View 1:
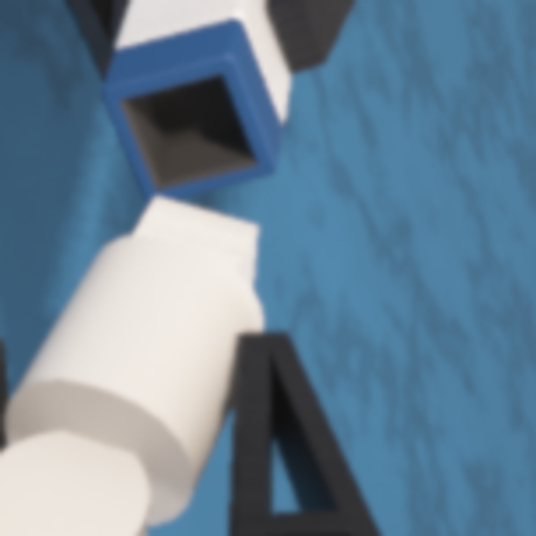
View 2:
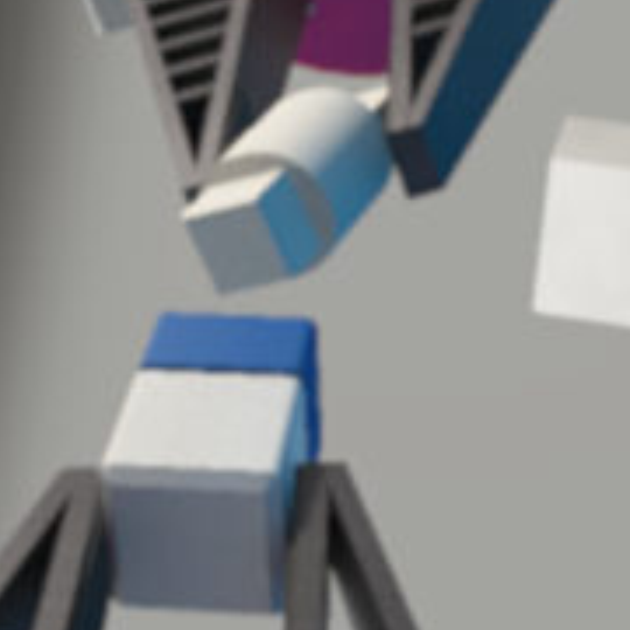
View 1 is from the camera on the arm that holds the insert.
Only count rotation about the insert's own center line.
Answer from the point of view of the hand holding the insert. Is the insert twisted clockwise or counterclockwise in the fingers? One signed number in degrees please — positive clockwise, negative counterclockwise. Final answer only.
6.0

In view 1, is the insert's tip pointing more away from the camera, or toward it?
Away

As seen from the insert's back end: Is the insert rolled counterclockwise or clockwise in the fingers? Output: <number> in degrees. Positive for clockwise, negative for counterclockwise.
6.0
